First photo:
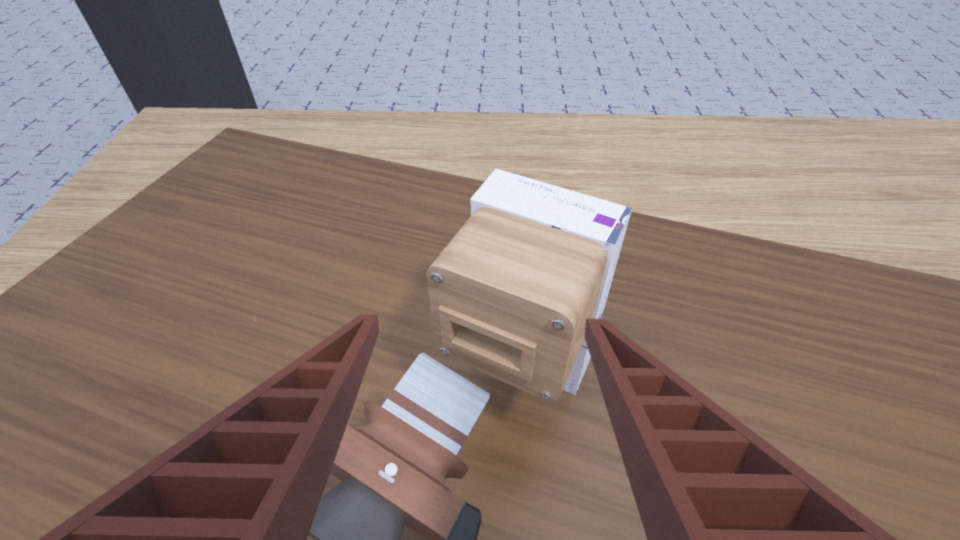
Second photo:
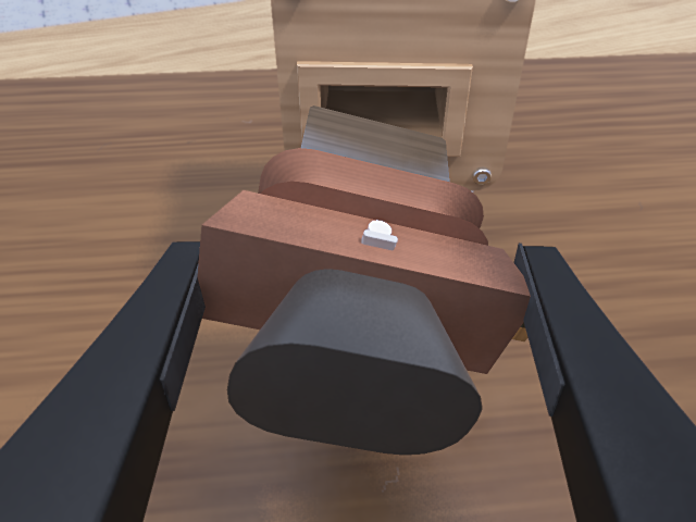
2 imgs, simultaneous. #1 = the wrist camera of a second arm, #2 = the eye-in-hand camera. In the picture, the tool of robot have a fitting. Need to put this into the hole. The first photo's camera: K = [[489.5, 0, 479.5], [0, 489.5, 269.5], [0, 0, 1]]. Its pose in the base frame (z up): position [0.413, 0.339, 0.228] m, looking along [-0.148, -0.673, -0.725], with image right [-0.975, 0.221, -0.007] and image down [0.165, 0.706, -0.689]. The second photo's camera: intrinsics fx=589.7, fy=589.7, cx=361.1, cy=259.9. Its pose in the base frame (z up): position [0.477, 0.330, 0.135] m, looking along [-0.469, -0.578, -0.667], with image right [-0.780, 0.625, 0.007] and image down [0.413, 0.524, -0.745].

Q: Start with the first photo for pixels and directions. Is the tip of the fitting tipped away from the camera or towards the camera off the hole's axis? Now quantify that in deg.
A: Towards, 3 degrees
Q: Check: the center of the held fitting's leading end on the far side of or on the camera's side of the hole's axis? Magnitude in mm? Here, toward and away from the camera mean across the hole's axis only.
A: Camera's side, 2 mm
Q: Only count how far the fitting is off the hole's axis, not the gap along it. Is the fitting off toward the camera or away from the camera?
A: toward the camera
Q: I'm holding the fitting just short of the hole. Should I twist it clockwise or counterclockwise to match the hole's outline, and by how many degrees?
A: Counterclockwise, 14 degrees.
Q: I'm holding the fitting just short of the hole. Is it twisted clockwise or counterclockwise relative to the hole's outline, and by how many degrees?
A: Clockwise, 14 degrees.
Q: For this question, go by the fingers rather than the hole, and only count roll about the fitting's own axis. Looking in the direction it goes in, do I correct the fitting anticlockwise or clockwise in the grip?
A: anticlockwise
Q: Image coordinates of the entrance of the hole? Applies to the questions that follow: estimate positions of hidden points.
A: [484, 346]
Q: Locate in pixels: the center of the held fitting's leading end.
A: [453, 379]
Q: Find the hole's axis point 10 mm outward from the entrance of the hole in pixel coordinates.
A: [473, 365]
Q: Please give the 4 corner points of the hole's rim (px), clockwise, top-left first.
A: [450, 321], [521, 350], [519, 370], [452, 341]
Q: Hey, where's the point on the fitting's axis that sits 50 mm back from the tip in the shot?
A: [373, 503]
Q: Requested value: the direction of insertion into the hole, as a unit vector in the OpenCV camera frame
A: [0.46, -0.65, 0.61]
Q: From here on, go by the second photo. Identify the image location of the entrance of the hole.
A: [382, 113]
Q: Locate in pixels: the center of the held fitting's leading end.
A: [371, 144]
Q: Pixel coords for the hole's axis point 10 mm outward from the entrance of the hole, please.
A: [383, 133]
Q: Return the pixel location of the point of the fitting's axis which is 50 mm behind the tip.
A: [360, 316]
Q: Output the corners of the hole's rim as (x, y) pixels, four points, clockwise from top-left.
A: [319, 86], [447, 88], [442, 139], [321, 137]
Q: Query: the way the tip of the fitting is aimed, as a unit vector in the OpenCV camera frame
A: [0.05, -0.69, 0.72]
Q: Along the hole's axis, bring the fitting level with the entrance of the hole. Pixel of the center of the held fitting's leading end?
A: [372, 101]
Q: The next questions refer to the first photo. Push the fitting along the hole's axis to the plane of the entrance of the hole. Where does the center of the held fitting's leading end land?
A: [478, 338]
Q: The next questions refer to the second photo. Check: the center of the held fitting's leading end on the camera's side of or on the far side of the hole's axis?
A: Camera's side
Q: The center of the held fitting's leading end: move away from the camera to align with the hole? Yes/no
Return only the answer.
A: Yes
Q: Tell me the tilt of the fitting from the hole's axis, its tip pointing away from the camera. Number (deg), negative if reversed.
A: -2
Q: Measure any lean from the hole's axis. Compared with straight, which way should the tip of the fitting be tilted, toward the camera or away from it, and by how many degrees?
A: Away from the camera, 2°
